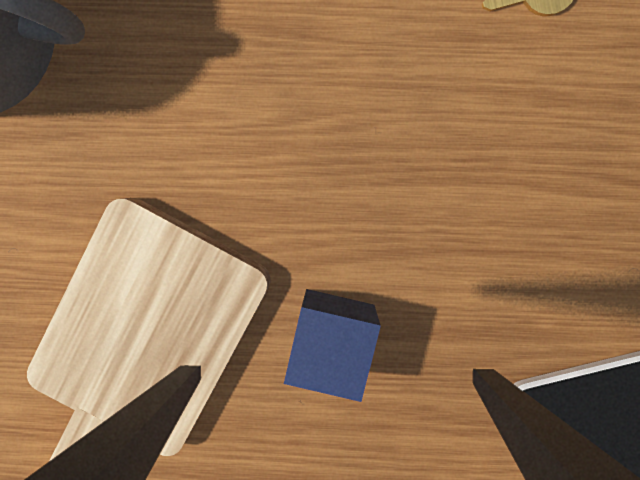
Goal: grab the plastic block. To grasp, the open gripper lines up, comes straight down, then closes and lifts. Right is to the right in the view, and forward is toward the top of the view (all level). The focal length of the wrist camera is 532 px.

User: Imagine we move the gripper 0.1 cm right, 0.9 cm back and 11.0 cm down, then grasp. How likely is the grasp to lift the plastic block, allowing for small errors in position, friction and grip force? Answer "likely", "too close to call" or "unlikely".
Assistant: too close to call
